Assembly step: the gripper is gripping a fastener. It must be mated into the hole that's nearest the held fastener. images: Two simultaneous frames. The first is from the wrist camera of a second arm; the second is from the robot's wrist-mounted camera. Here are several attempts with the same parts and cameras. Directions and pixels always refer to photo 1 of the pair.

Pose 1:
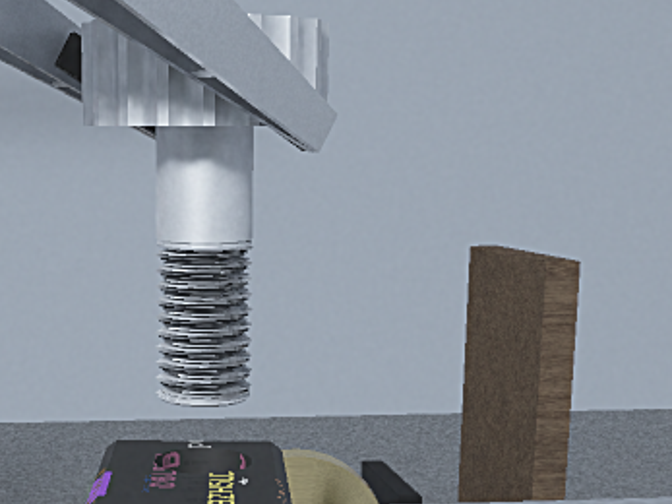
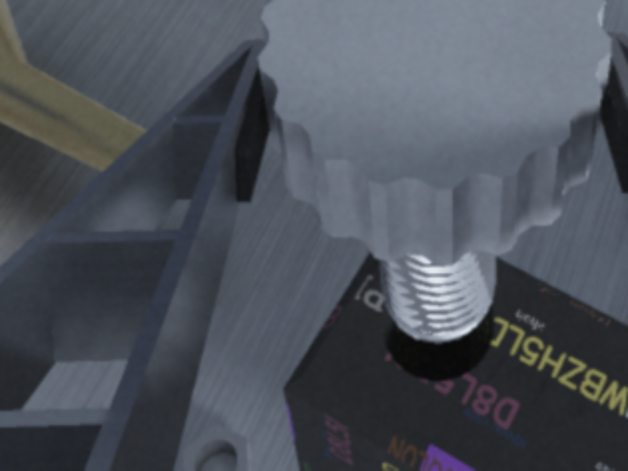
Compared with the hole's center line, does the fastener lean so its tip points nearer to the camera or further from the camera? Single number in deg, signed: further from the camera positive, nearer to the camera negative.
0.0
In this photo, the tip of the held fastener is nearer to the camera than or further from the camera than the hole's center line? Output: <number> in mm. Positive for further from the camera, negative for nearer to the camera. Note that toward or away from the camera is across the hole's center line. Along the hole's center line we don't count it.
0
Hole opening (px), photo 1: (203, 460)
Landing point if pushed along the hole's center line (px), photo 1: (203, 460)

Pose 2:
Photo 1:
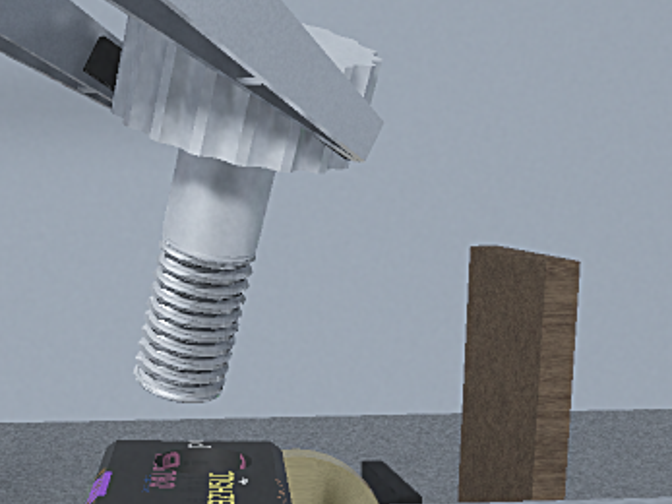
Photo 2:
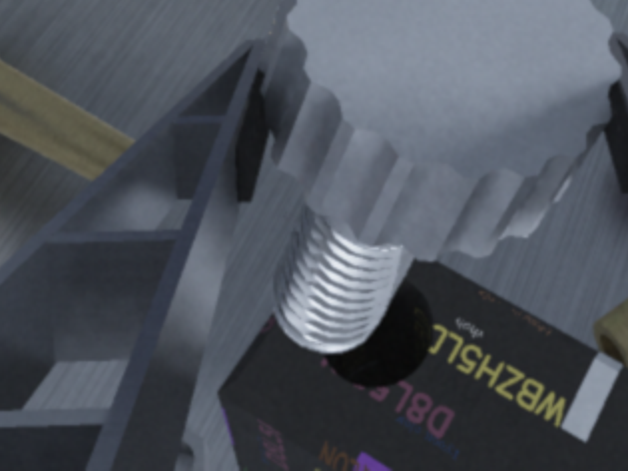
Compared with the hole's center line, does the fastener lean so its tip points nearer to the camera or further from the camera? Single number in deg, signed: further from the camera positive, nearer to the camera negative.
13.8
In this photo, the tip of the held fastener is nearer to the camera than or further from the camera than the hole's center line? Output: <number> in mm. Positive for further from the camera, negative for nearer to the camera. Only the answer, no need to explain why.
5
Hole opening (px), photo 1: (203, 460)
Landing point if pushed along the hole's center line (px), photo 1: (177, 452)
